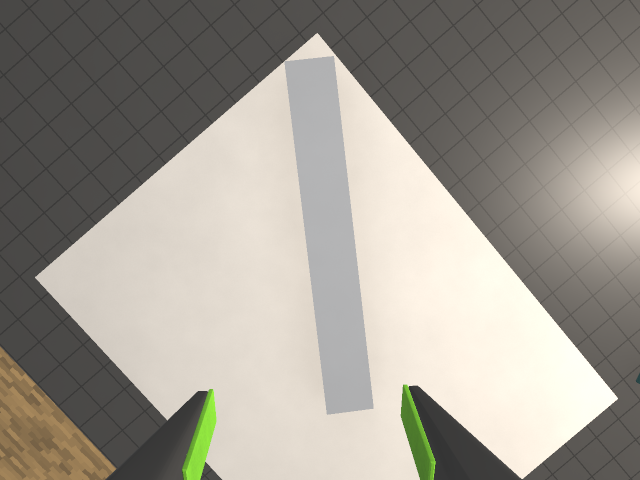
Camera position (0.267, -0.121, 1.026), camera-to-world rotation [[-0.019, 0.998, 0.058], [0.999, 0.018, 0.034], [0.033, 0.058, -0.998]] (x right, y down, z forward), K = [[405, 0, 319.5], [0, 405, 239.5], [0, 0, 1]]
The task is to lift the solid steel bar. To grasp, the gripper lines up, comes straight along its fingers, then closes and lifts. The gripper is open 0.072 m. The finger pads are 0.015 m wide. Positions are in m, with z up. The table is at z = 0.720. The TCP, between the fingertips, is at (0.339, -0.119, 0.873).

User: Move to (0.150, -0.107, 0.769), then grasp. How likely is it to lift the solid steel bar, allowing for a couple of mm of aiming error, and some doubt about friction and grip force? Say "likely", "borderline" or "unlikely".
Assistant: unlikely

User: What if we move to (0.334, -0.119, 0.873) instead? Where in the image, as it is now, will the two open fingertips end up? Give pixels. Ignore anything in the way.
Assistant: (215, 391) and (401, 387)
